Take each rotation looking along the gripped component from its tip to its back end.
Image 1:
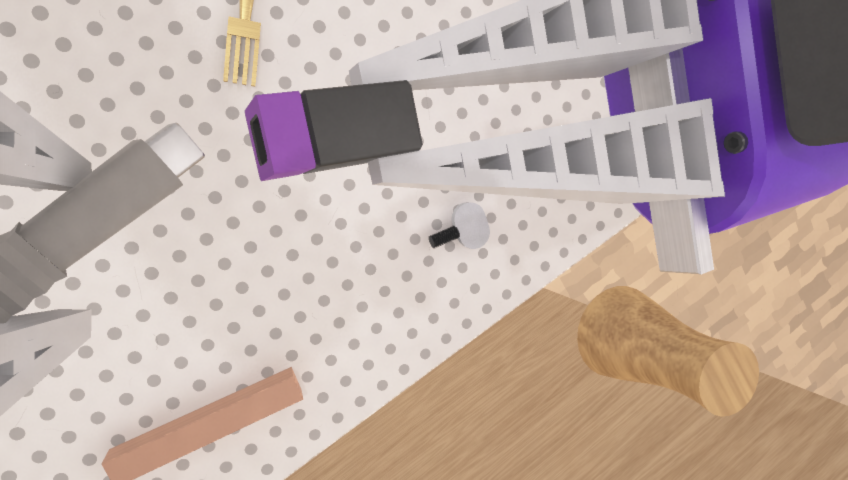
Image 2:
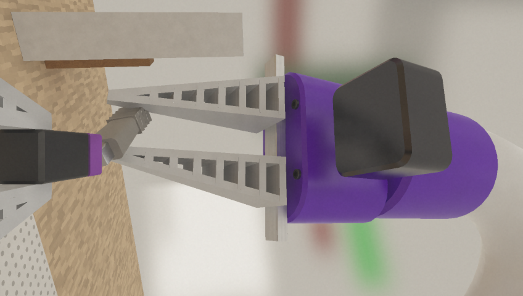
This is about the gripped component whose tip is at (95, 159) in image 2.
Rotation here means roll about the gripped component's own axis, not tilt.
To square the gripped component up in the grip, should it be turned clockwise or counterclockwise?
clockwise
